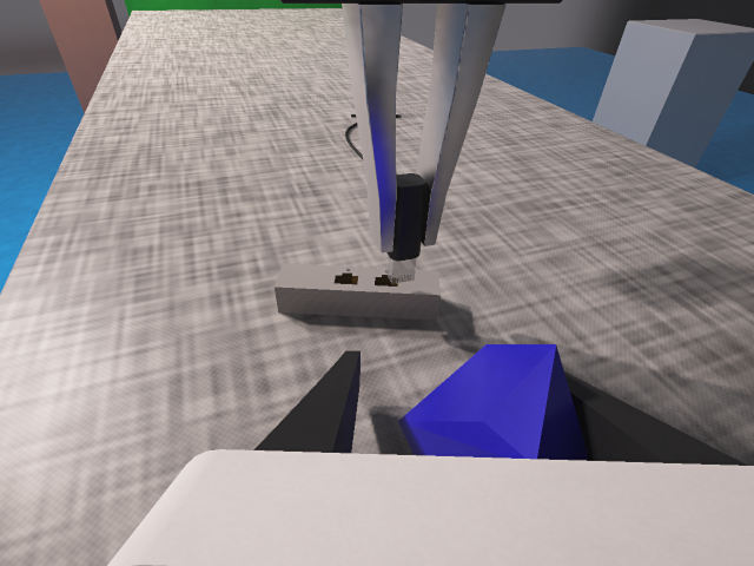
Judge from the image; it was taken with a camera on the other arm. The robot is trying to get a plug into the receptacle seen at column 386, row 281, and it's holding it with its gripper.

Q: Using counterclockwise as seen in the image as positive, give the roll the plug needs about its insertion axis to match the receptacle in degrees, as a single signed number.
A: -19
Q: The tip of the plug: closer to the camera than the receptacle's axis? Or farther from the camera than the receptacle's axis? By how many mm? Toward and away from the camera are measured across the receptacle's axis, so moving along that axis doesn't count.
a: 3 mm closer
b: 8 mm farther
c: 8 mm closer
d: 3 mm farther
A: c
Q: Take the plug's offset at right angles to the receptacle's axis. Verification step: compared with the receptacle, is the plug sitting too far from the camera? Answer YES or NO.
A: NO
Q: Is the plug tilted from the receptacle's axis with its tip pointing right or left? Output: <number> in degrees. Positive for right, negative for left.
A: 1
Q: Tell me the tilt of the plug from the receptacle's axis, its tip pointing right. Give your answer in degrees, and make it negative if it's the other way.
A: 1
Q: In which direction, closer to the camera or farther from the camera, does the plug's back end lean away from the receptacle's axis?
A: farther
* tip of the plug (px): (400, 278)
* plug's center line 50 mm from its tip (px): (407, 182)
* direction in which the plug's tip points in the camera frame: [-0.02, 0.80, 0.60]
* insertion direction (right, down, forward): [-0.03, 0.77, 0.63]
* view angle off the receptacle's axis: 51°
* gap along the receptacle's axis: 9 mm
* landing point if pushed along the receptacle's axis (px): (399, 292)
